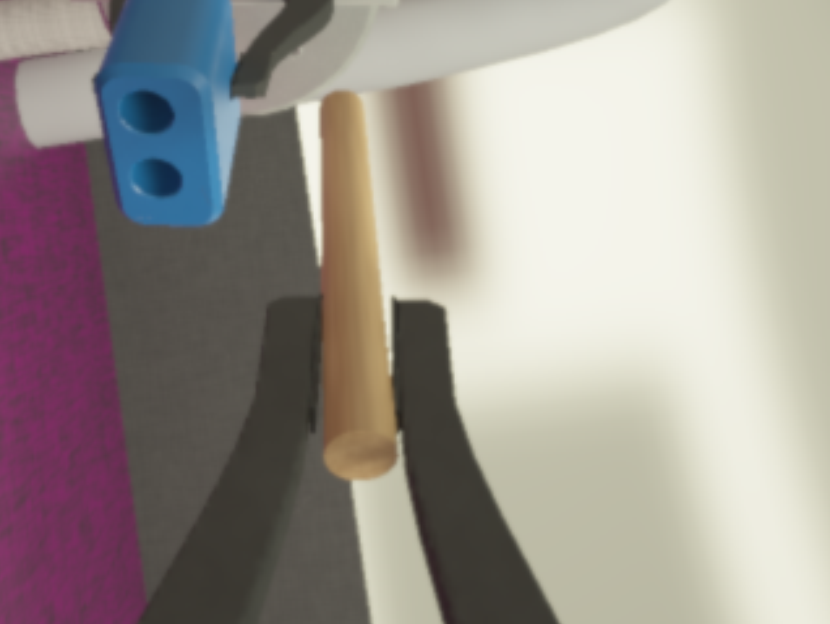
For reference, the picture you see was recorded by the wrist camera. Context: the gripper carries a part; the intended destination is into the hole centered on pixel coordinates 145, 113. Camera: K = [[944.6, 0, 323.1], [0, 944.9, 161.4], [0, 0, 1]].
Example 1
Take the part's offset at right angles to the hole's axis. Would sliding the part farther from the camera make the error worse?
No

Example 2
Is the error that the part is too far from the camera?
No

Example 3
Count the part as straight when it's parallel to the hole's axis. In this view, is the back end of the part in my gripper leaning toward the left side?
No

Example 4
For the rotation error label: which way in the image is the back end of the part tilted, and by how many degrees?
Right, 2°

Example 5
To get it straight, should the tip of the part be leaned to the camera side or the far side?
Lean it 7° to the camera side.

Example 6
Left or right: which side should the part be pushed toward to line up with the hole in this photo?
left

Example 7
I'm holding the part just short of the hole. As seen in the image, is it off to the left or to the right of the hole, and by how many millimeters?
To the right, 34 mm
